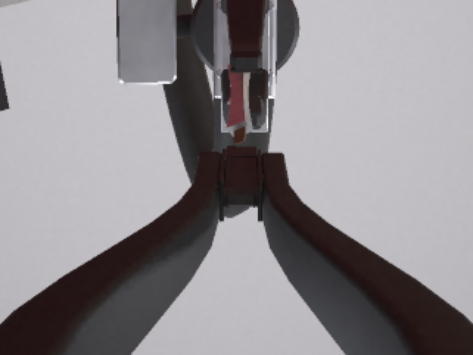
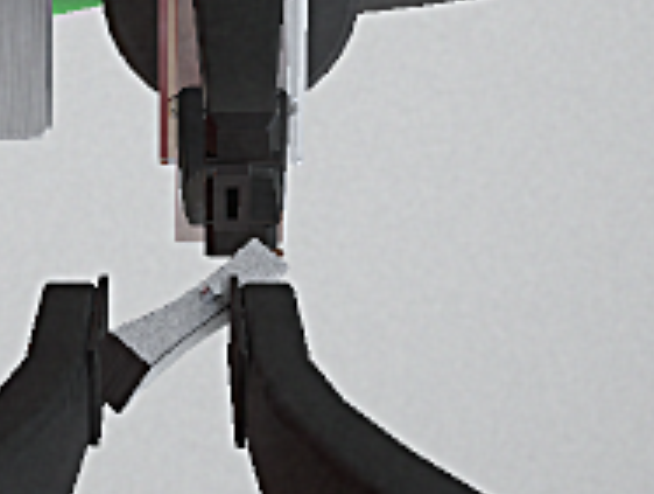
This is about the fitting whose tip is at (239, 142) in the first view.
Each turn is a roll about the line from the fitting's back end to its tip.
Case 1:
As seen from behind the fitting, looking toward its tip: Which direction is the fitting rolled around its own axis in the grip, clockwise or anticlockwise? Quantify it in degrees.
clockwise, 31.2°

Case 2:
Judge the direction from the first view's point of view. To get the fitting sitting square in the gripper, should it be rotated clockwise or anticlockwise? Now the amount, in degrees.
clockwise, 31.2°

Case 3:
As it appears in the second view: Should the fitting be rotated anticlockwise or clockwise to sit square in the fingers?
anticlockwise

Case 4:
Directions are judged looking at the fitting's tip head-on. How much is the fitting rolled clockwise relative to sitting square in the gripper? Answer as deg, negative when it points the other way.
-31.2
